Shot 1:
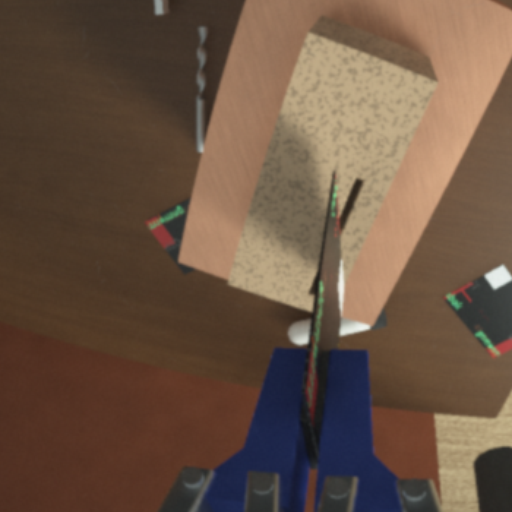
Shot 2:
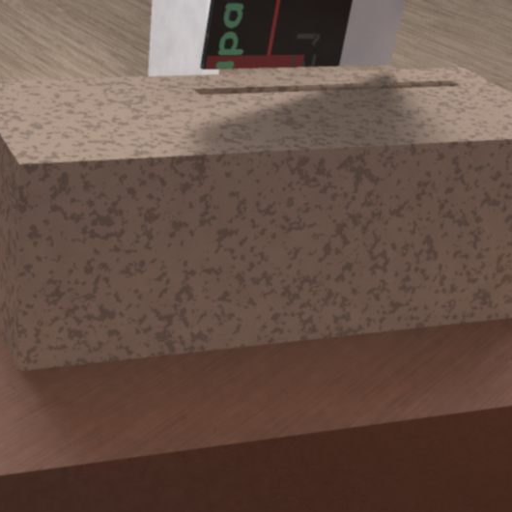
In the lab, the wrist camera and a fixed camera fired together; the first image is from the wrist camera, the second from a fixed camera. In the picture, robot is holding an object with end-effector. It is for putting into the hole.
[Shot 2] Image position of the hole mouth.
(331, 87)

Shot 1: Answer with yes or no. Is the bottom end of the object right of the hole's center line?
Yes

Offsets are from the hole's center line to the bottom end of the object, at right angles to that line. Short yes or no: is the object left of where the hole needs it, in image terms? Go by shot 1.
No

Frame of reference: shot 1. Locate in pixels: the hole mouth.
(333, 241)

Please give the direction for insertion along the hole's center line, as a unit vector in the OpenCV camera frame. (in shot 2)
[-0.07, 0.87, 0.49]

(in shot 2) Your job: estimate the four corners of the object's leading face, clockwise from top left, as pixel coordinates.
(205, 68), (382, 64), (386, 65), (208, 69)

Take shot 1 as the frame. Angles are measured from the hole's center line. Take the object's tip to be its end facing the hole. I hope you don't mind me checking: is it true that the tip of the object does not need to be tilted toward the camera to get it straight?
Yes

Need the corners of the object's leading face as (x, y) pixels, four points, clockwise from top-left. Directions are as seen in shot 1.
(333, 173), (336, 173), (343, 284), (341, 284)

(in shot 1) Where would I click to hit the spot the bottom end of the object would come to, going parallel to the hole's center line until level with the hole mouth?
(339, 227)

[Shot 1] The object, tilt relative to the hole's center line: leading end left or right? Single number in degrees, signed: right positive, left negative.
-1

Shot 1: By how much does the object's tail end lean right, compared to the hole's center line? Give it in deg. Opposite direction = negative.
1

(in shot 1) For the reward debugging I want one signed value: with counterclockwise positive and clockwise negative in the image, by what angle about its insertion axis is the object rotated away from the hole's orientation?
22°

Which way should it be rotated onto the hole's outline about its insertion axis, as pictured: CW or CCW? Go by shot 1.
CW

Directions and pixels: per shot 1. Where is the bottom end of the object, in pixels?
(338, 233)

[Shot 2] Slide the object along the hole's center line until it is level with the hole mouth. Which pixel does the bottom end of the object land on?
(299, 88)

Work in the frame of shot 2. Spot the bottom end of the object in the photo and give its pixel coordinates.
(302, 66)

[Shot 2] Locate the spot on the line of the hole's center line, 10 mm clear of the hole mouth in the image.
(338, 36)

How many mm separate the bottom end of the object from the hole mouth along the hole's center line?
4 mm

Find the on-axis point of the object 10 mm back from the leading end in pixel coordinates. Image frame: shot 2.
(312, 14)

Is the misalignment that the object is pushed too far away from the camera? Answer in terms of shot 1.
No

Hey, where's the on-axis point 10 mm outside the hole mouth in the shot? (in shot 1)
(330, 257)

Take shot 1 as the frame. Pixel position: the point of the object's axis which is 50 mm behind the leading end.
(327, 341)

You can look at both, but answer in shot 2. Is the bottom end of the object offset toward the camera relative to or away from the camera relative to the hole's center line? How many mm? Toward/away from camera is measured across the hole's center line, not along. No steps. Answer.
Toward, 3 mm
